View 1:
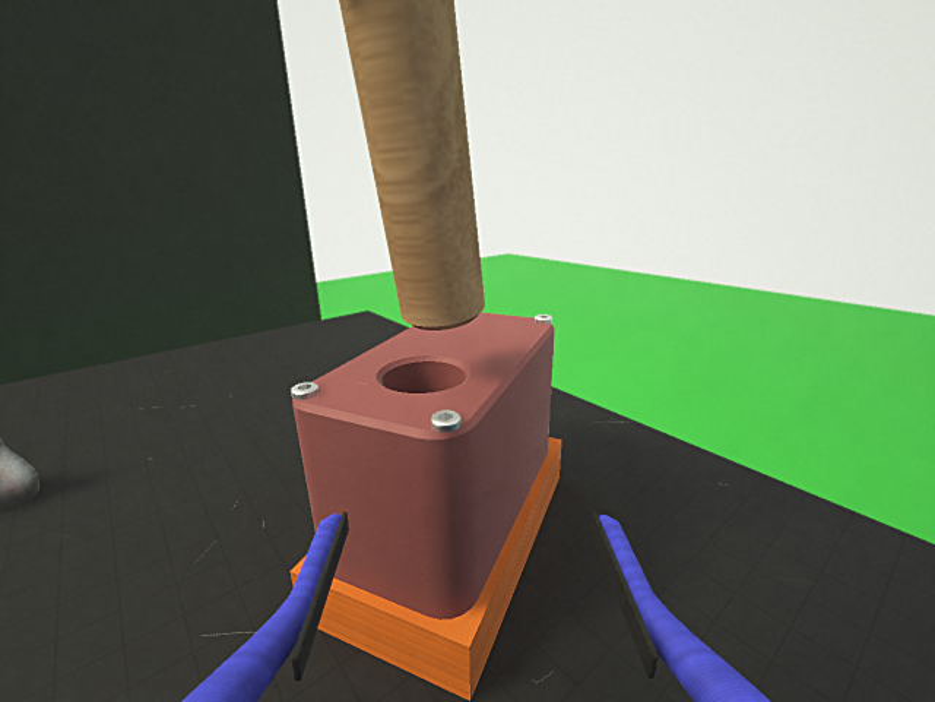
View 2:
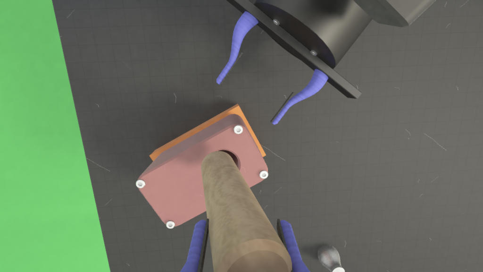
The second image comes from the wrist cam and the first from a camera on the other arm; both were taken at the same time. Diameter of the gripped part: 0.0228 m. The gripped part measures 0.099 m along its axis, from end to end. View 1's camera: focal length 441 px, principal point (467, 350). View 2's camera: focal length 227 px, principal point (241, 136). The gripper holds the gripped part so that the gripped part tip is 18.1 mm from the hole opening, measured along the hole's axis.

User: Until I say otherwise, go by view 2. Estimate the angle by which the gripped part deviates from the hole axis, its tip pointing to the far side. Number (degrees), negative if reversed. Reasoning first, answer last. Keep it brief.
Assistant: Tip at (217, 166)
50 mm back along its center line: (229, 199)
If it were straight, that would be at (213, 203)
The difference has a component of 4.6 px to the near side
At about 1.89 px/mm, that's 4.6 / 1.89 = 2.4 mm
Its tail end leans asin(2.4 / 50) = 3° that way, so its tip points to the far side
So: 3
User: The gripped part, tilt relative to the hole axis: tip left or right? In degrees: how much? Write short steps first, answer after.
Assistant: Tip at (217, 166)
50 mm back along its center line: (229, 199)
If it were straight, that would be at (213, 203)
The difference has a component of 15.1 px right
At about 2.08 px/mm, that's 15.1 / 2.08 = 7.3 mm
Its tail end leans asin(7.3 / 50) = 8° that way, so its tip points left
So: 8 degrees left
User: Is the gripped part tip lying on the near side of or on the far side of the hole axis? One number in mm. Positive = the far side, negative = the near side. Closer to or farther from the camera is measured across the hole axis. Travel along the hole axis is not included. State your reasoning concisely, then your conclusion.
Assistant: View 2: tip at (217, 166), hole at (223, 165)
View 1: tip at (444, 315), hole at (423, 372)
Let g be the gap along the axis, d the offset away from view 2's camera, and s the offset to the right in view 2
s ≈ -4.0 mm
In view 2 it looks 0.4 mm out along the axis: 0.36 g + 0.93 d + 0.03 s = 0.4
In view 1 it looks 15.1 mm out along the axis: 0.92 g + 0.36 d - 0.17 s = 15.1
Solving: g = 18.2 mm, d = -6.5 mm
So: -6.5
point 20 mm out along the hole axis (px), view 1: (420, 306)
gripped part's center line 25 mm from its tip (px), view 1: (430, 222)
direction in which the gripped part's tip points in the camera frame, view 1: [0.11, 0.88, 0.46]
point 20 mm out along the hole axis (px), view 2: (222, 176)
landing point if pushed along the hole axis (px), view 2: (218, 157)
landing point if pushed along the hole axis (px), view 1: (446, 376)
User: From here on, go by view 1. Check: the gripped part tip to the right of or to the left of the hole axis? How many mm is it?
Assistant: 6.5 mm right
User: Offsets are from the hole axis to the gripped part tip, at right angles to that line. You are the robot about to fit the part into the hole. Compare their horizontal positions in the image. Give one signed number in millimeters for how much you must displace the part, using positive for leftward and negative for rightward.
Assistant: +6.5 mm
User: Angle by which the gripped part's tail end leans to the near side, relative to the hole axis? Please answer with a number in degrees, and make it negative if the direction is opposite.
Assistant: 6
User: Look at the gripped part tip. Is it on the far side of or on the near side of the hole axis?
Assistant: near side
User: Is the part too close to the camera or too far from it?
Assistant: Too close
